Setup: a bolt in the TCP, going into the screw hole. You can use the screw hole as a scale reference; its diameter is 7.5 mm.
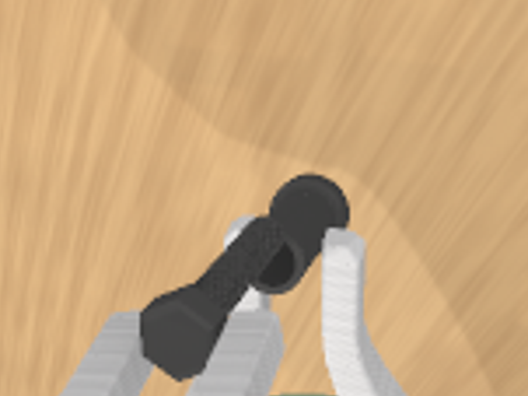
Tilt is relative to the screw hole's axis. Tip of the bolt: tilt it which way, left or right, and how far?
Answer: 3° to the left
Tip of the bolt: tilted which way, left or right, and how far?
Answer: 3° to the right
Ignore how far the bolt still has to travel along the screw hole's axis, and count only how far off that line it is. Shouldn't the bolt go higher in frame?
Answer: No
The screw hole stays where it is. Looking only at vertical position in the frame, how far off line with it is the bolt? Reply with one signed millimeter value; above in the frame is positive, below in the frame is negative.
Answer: +4.3 mm
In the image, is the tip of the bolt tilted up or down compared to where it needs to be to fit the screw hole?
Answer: up
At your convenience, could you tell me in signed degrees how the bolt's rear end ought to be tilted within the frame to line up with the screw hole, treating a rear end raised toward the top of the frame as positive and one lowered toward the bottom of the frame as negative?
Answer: +3°
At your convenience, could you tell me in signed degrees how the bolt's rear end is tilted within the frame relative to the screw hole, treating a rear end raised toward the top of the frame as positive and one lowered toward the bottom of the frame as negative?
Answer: -3°
